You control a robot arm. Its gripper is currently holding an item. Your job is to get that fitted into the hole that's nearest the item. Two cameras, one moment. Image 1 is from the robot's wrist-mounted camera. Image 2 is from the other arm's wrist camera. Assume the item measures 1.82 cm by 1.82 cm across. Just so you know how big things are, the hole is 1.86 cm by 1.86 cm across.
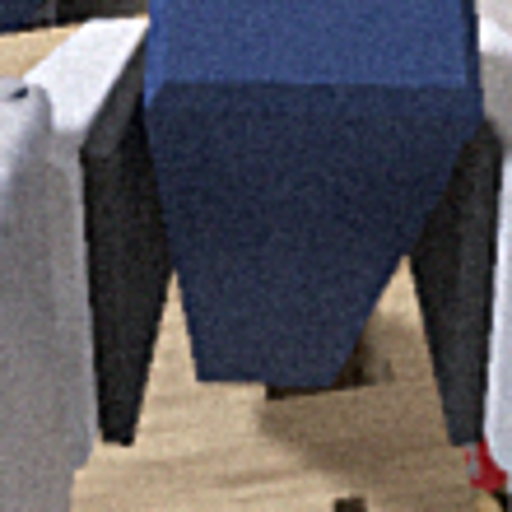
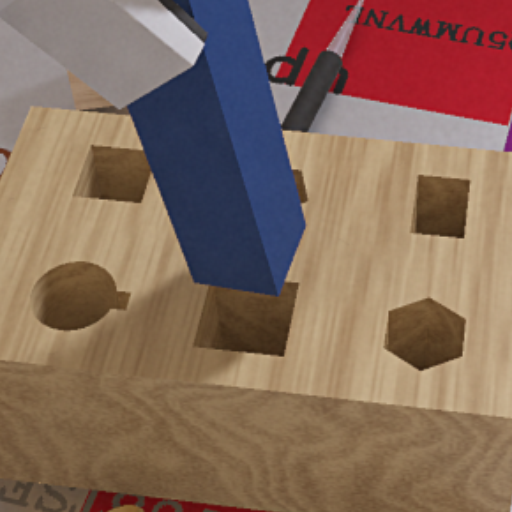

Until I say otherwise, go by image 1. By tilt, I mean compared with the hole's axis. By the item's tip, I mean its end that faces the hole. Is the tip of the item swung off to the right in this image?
No.
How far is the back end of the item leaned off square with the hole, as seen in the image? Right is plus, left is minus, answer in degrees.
3°
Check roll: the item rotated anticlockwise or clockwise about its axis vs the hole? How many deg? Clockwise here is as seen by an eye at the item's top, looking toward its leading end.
Clockwise, 8 degrees
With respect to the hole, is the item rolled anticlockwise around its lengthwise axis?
No
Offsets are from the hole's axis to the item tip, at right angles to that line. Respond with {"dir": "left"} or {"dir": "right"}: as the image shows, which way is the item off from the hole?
{"dir": "left"}
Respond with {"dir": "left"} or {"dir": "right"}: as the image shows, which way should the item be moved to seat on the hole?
{"dir": "right"}
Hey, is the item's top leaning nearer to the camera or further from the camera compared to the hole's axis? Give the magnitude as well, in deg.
Nearer, 7 degrees
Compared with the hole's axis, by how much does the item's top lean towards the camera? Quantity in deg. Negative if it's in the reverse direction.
7
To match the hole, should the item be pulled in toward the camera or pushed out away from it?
Pushed out
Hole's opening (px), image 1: (320, 331)
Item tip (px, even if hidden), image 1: (264, 321)
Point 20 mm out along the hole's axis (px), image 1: (324, 285)
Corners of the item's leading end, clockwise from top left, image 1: (208, 265), (320, 267), (321, 378), (206, 376)
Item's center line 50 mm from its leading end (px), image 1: (277, 224)
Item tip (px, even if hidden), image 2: (251, 257)
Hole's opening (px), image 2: (247, 314)
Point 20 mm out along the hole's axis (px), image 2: (240, 253)
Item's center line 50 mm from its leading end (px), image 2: (197, 85)
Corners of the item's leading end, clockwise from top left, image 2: (229, 222), (300, 232), (276, 294), (202, 282)
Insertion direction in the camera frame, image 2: [0.00, 0.67, 0.74]
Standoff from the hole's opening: 9 mm
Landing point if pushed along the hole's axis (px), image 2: (254, 282)
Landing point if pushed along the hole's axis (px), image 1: (265, 339)
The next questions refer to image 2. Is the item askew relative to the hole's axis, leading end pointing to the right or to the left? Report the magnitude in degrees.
Right, 7 degrees
